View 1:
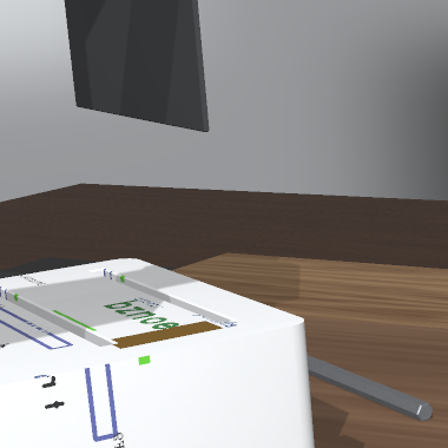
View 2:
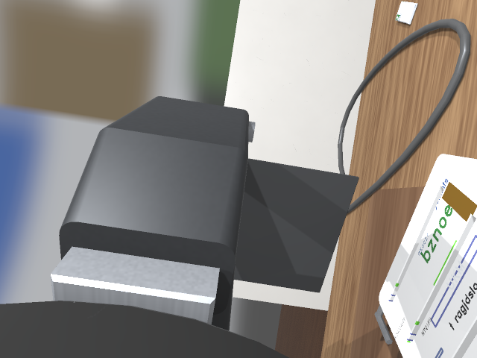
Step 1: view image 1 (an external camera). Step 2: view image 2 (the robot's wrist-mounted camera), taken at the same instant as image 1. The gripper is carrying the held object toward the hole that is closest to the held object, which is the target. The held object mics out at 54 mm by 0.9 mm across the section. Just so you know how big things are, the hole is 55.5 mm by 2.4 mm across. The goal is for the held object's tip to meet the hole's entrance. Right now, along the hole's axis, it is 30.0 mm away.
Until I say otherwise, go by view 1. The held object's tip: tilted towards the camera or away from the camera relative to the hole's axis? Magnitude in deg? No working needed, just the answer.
away, 1°
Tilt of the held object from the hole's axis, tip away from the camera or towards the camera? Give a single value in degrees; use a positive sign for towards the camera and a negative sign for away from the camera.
-1
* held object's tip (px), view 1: (137, 118)
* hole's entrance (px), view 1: (156, 293)
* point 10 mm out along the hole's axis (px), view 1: (150, 236)
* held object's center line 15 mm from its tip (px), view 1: (127, 26)
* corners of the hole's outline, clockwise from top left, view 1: (91, 270), (103, 268), (234, 319), (220, 322)
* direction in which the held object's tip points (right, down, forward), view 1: [0.05, 0.96, 0.27]
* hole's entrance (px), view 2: (413, 250)
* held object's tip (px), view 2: (337, 239)
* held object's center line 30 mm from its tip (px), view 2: (261, 227)
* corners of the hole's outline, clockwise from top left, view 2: (439, 186), (443, 189), (390, 305), (388, 301)
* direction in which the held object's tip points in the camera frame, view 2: [0.99, 0.16, 0.03]
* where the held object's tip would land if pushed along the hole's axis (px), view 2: (413, 250)
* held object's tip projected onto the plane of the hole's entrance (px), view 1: (155, 293)
